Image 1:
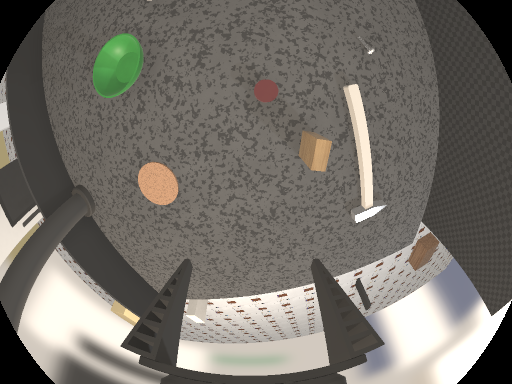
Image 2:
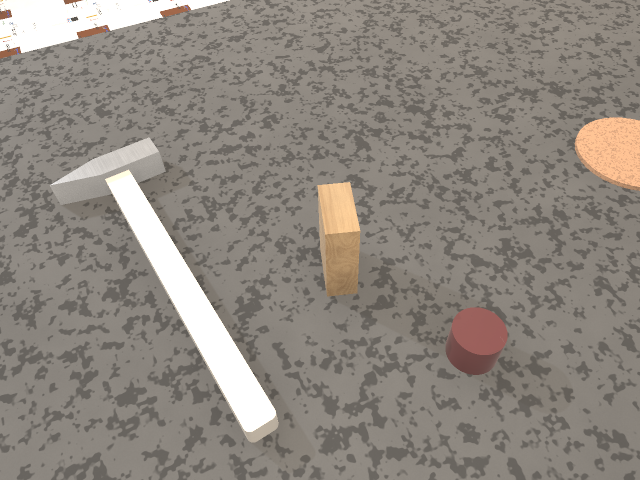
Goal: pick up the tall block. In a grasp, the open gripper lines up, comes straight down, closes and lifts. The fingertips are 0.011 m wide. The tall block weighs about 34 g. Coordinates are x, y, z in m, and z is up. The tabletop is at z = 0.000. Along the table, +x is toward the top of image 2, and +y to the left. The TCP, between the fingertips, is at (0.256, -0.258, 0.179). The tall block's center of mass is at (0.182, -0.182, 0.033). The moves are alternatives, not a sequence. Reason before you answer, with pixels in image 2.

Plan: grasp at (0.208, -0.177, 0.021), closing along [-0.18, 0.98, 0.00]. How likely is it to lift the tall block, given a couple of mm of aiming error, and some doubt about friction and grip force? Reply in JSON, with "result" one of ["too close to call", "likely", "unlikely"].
Open fingertips: (260, 234) and (400, 213)
Their height above the table: 0.021 m
Way in: clear.
The fingers overlap it by 0.045 m from their tips.
Width at the pads: 0.020 m
Once gripped, the pads press on it head-on.
Weight: about 34 g
Center of mass: (338, 241), 0.022 m horizontally from the middle of where it's gripped
The pads can hold that.
Answer: {"result": "likely"}

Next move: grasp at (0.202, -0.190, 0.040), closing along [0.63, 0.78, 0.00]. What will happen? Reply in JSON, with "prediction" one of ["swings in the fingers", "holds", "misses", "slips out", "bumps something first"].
Open fingertips: (292, 180) and (413, 248)
Their height above the table: 0.040 m
Way in: clear.
The fingers overlap it by 0.026 m from their tips.
They meet a corner or a slope.
That's too steep for friction to hold.
Answer: {"prediction": "slips out"}

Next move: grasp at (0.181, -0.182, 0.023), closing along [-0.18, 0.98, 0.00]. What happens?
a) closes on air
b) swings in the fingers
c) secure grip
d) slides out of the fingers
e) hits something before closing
Open fingertips: (263, 262) and (411, 239)
Their height above the table: 0.023 m
Way in: clear.
The fingers overlap it by 0.042 m from their tips.
Width at the pads: 0.021 m
Once gripped, the pads press on it head-on.
Weight: about 34 g
Center of mass: (338, 241), 0.001 m horizontally from the middle of where it's gripped
The pads can hold that.
Answer: c

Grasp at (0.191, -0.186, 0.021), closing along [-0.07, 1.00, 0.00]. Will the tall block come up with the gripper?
Open fingertips: (270, 247) and (417, 237)
Their height above the table: 0.021 m
Way in: clear.
The fingers overlap it by 0.044 m from their tips.
Width at the pads: 0.021 m
Once gripped, the pads press on it head-on.
Weight: about 34 g
Center of mass: (338, 241), 0.008 m horizontally from the middle of where it's gripped
The pads can hold that.
Answer: Yes.
